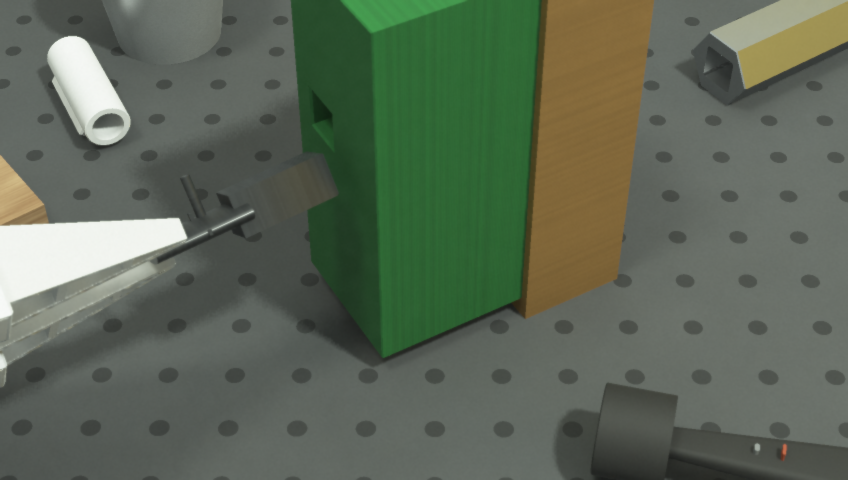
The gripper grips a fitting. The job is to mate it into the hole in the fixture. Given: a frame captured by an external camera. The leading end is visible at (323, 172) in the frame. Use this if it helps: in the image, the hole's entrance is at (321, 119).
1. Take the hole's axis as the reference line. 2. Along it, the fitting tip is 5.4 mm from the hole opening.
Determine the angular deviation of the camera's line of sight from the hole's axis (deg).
71
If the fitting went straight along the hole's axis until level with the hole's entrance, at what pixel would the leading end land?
(347, 163)
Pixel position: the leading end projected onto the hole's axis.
(298, 127)
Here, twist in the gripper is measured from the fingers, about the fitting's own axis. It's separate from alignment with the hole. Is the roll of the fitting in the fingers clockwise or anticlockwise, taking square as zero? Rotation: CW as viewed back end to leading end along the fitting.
Clockwise
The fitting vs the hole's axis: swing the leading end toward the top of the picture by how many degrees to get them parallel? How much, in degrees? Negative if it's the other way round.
-4
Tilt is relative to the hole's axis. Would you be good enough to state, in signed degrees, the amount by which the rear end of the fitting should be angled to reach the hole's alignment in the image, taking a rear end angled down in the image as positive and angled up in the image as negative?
-4°
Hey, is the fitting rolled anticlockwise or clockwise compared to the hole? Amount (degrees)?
34 deg anticlockwise
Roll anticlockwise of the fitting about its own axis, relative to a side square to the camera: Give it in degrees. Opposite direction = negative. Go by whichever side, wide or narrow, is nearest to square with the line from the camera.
-11
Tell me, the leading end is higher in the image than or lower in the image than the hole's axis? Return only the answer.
Lower
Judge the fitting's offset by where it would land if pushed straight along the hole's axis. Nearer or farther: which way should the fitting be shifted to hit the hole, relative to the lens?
Farther
